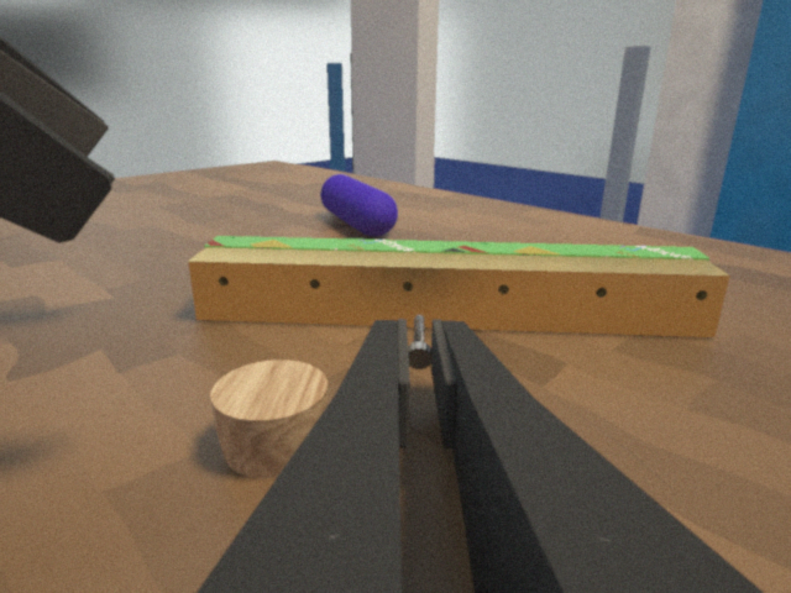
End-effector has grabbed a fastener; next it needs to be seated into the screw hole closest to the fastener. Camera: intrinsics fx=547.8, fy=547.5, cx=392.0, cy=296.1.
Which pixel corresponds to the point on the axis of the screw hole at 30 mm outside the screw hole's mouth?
(402, 325)

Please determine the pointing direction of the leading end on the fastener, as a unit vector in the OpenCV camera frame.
[0.04, -0.53, 0.85]

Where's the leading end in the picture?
(419, 319)

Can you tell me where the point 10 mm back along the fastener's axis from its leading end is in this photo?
(419, 340)

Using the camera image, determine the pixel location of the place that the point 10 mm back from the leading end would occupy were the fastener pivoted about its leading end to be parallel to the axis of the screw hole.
(418, 334)

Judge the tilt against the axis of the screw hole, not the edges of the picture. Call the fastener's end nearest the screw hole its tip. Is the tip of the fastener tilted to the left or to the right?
The tip is tilted to the left.

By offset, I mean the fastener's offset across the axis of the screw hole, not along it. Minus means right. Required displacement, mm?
4.4 mm

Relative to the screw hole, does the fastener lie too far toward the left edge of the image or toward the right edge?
It lies too far toward the right edge.

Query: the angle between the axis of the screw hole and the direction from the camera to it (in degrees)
21

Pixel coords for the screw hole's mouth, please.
(408, 286)

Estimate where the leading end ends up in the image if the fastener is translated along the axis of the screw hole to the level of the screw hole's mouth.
(421, 286)

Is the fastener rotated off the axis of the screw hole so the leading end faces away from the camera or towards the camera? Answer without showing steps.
Towards

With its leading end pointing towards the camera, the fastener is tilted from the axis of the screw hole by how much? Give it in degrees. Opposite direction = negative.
10
